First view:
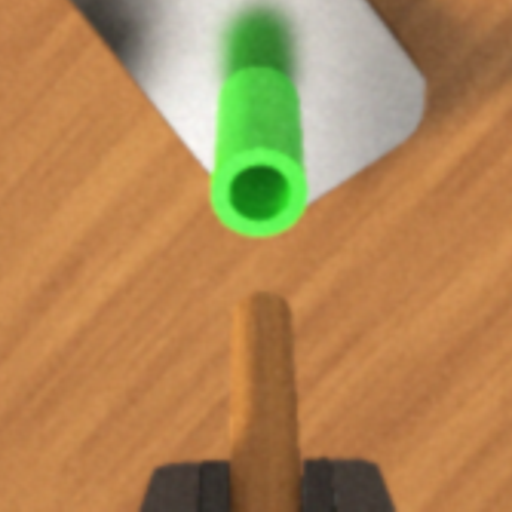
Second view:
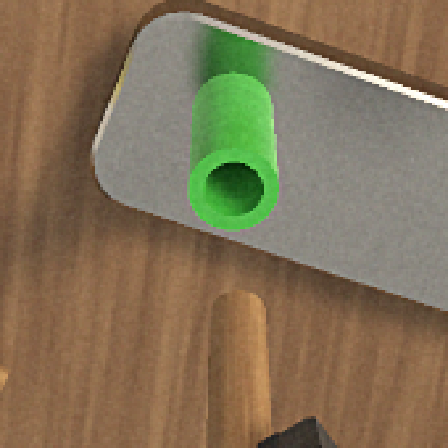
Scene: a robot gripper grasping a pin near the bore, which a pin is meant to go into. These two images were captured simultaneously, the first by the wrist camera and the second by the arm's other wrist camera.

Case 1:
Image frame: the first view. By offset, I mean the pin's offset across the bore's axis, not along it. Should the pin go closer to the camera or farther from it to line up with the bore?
Farther
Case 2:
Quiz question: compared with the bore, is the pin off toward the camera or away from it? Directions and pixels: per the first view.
Toward it
